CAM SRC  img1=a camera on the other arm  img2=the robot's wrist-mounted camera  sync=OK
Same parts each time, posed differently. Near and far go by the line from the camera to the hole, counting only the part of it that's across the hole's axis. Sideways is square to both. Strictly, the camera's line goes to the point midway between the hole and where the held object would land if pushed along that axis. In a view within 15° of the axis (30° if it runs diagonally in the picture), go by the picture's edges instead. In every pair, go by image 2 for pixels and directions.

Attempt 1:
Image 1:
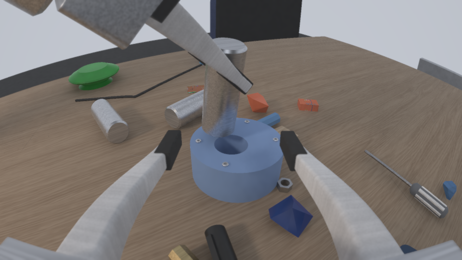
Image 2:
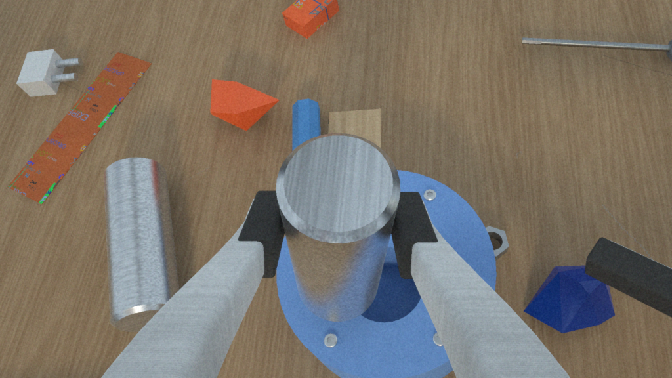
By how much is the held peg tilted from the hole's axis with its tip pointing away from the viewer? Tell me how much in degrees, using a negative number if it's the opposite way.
3
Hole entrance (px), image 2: [383, 283]

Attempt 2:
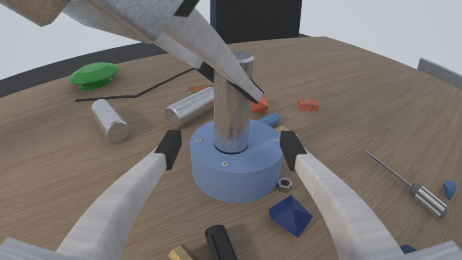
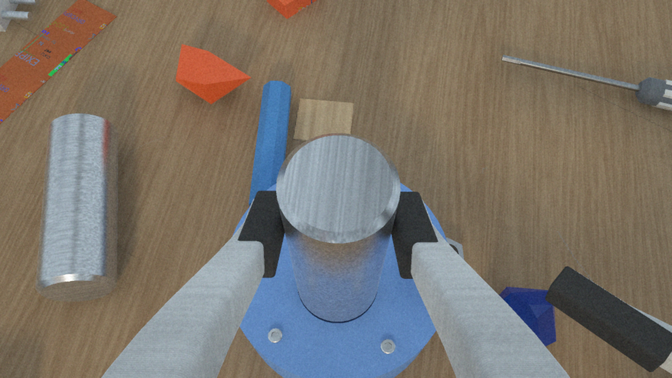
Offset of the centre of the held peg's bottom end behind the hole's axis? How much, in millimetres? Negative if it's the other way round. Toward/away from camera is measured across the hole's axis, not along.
0.0
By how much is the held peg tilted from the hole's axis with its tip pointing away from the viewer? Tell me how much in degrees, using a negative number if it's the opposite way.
0
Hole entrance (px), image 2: [337, 282]

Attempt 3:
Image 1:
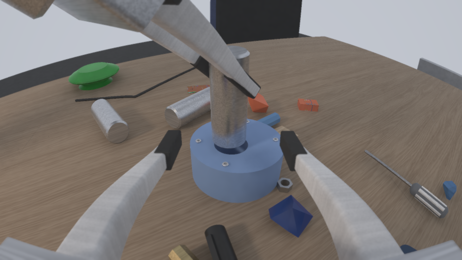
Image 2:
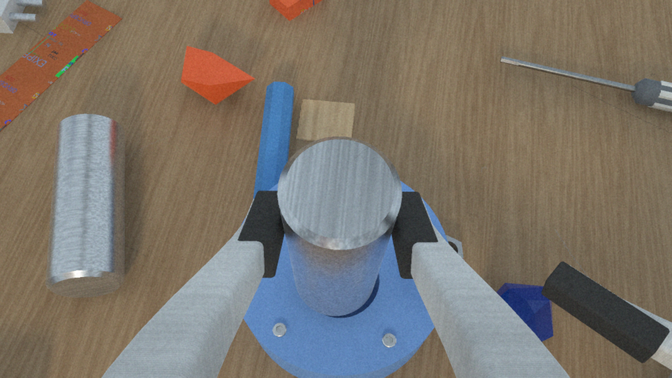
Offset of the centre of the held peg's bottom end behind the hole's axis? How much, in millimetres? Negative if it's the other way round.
-0.7
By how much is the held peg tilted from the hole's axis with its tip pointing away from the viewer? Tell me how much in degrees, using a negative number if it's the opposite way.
3
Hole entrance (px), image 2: [340, 278]

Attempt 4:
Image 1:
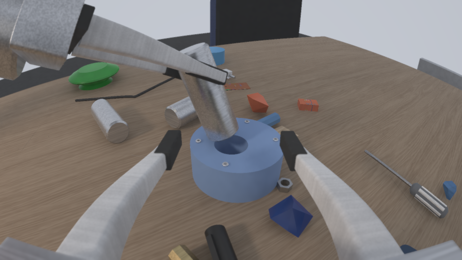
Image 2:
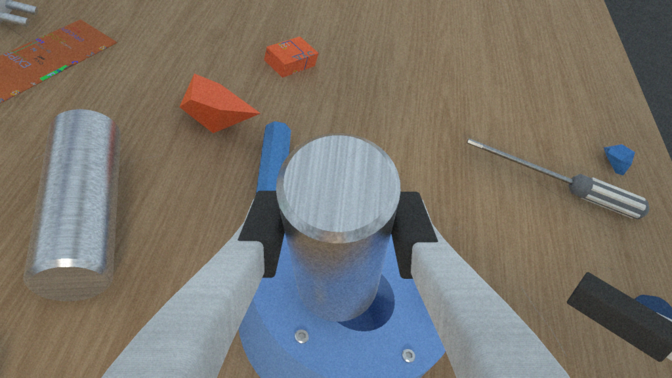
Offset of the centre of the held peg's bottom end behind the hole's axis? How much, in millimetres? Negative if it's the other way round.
-4.7
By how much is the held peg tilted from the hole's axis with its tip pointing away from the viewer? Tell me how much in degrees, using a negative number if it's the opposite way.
19
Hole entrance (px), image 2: [357, 294]
